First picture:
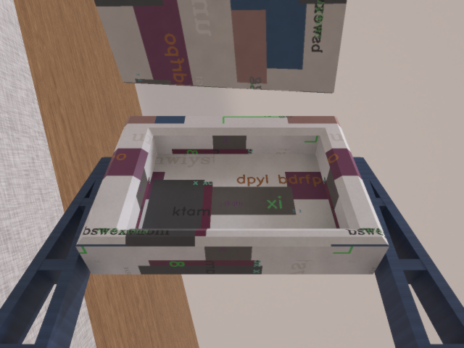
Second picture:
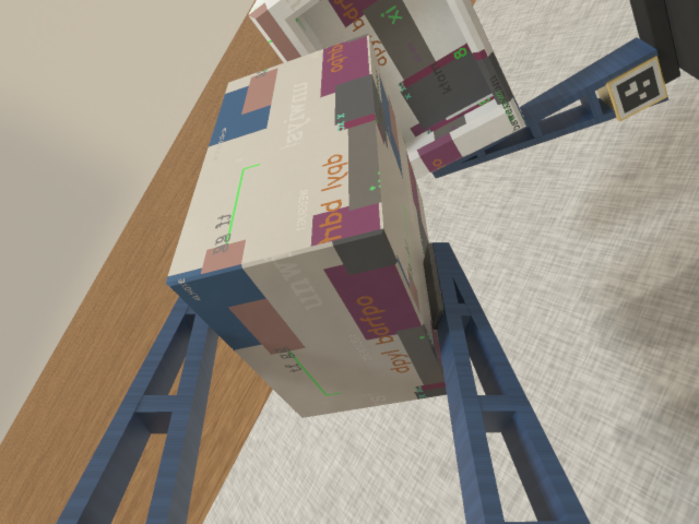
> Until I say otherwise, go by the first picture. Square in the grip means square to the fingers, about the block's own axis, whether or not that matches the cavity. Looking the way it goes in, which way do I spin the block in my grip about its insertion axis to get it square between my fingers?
Clockwise

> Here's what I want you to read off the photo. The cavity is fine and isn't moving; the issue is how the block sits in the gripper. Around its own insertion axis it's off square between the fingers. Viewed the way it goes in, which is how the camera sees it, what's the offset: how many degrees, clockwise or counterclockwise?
21 degrees counterclockwise

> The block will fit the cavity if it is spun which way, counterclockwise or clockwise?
counterclockwise

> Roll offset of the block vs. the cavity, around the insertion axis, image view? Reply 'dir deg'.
cw 14

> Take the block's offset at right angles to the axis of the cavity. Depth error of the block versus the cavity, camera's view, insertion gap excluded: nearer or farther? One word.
farther

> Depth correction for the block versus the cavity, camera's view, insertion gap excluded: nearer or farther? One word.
nearer

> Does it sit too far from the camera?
Yes.

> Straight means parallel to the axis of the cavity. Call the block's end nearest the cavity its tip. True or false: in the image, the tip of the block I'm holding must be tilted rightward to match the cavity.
False

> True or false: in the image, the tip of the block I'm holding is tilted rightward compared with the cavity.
True
